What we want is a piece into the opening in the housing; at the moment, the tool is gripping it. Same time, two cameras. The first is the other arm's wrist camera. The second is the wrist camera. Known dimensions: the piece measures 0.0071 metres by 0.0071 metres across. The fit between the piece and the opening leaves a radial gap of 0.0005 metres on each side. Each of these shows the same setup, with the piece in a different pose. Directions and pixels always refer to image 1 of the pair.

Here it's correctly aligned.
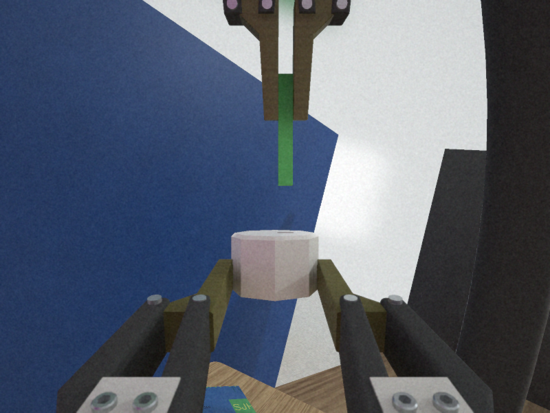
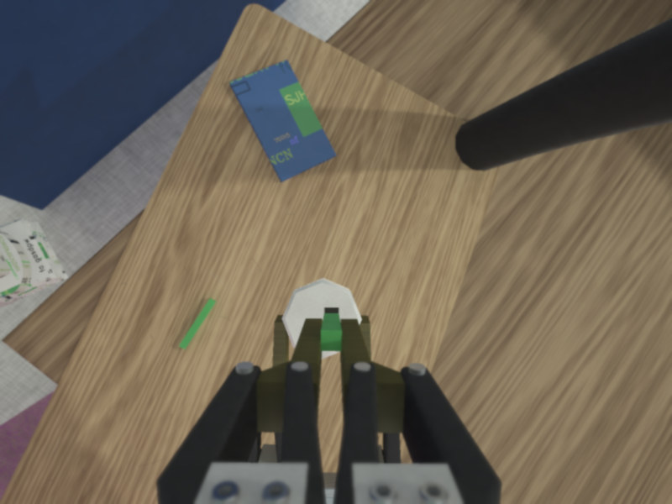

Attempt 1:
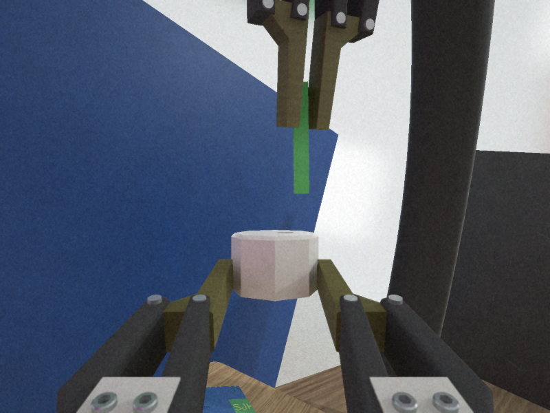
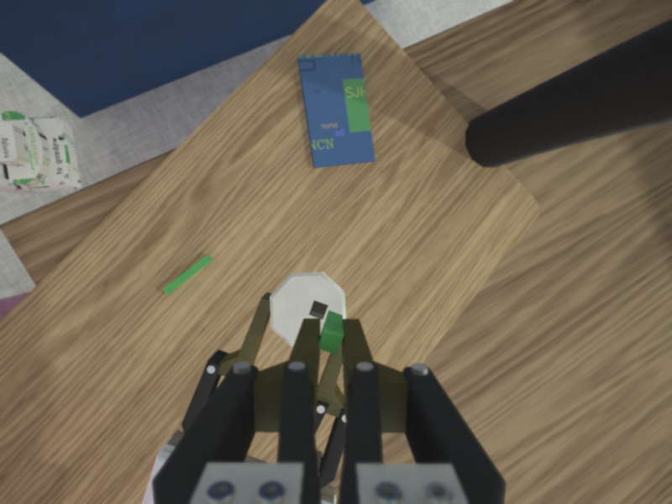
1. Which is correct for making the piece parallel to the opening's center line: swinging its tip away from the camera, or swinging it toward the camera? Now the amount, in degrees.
Toward, 1°

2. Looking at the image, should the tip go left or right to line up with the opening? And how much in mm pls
Left, 8 mm
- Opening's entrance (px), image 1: (285, 232)
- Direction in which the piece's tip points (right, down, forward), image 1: [0.01, 1.00, 0.02]

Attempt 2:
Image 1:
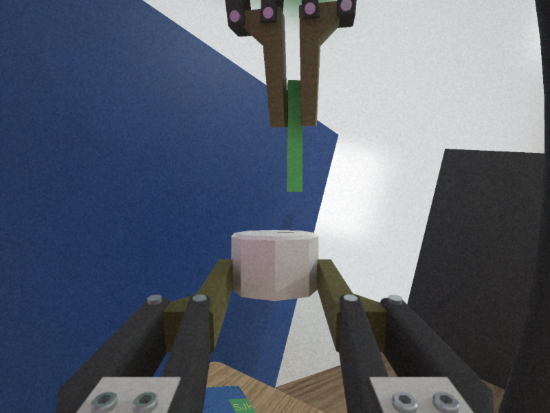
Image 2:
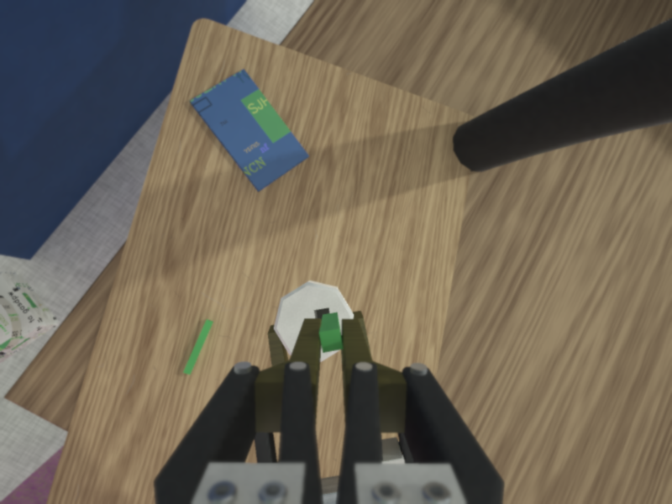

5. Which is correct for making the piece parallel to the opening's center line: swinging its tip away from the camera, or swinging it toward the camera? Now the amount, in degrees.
0°

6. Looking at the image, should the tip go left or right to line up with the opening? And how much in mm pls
Left, 5 mm
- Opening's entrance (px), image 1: (285, 232)
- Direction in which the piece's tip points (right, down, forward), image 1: [0.00, 1.00, 0.00]

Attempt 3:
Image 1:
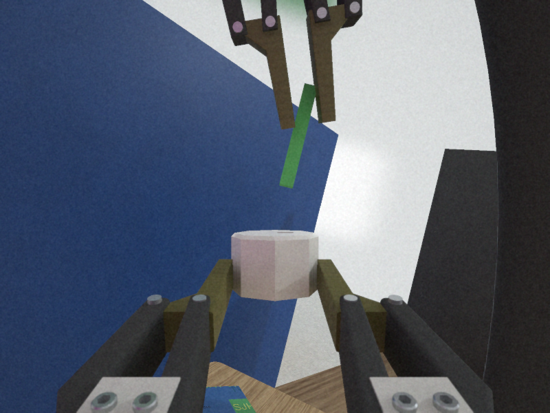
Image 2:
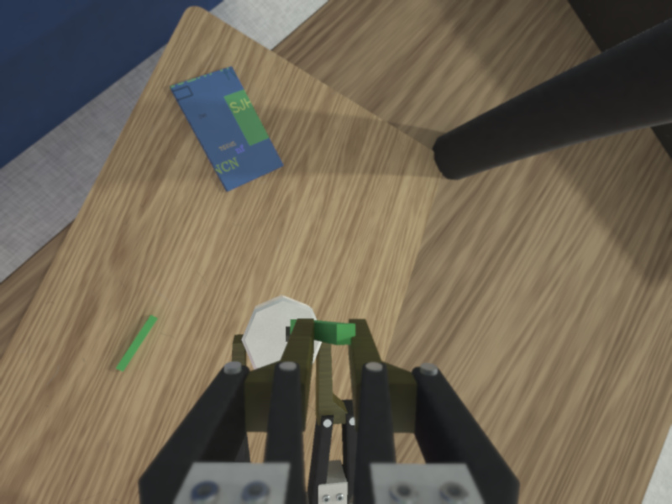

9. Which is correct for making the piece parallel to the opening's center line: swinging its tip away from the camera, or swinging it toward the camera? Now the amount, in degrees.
Away, 4°

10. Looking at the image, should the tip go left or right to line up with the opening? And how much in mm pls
0 mm
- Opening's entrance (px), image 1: (285, 232)
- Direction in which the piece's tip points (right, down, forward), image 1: [-0.24, 0.97, -0.07]

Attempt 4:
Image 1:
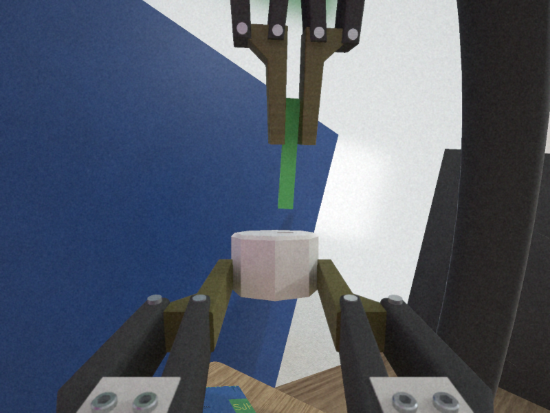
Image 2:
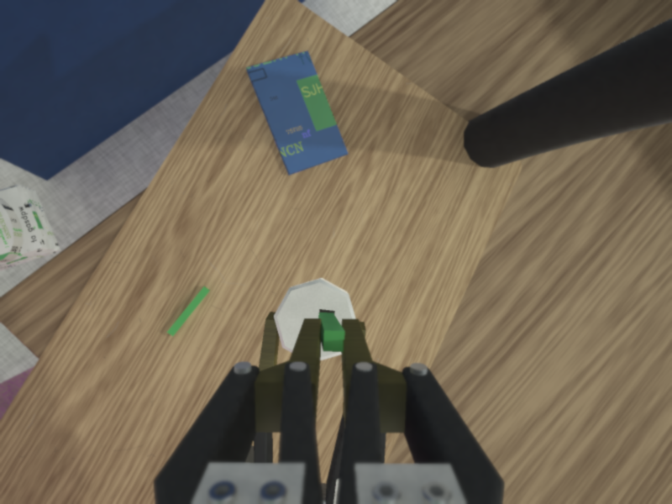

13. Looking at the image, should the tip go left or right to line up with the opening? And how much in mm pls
0 mm
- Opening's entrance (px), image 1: (285, 232)
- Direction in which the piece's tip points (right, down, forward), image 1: [-0.07, 1.00, 0.00]

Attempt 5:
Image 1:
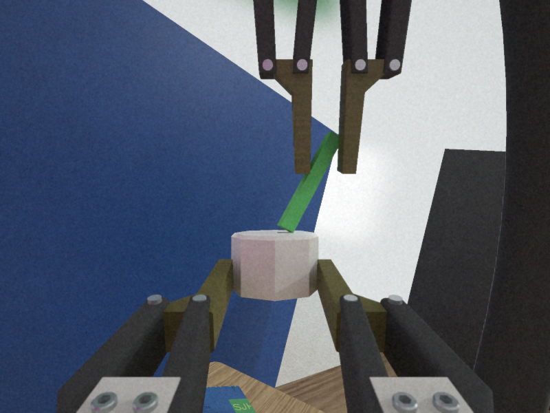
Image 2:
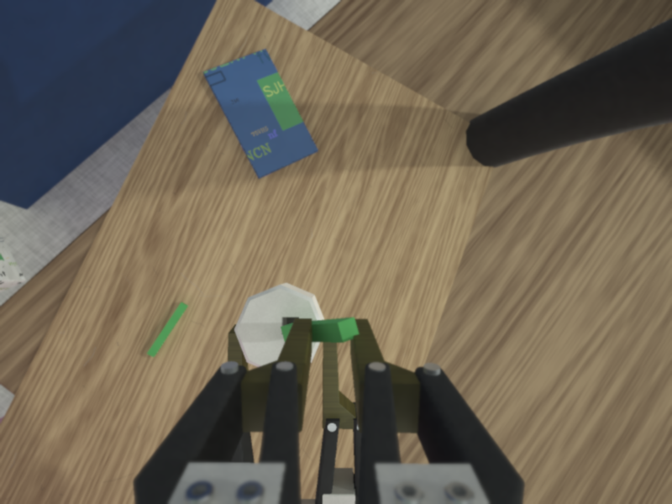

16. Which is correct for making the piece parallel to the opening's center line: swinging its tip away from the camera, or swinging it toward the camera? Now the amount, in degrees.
Away, 11°

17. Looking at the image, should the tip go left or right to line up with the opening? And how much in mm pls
0 mm
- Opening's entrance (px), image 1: (285, 232)
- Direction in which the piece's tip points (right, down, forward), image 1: [-0.47, 0.87, -0.15]
